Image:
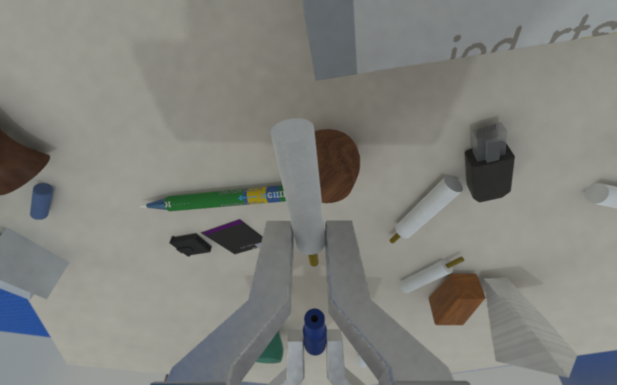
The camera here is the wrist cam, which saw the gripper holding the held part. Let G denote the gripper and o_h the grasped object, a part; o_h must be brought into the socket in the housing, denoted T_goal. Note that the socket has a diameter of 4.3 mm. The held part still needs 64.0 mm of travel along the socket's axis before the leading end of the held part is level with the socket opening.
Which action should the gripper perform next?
Swing the part's back end 5° right, pivoting on its tip. Shift the part 0.5 mm left and 3.1 mm farther from the camera. Then slide it straight in.

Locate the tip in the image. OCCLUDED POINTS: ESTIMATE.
x=314, y=262

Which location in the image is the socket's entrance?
x=314, y=318

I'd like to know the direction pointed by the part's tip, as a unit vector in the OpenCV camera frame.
[0.10, 0.72, 0.69]

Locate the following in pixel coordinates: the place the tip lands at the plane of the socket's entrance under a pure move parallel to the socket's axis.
x=315, y=324
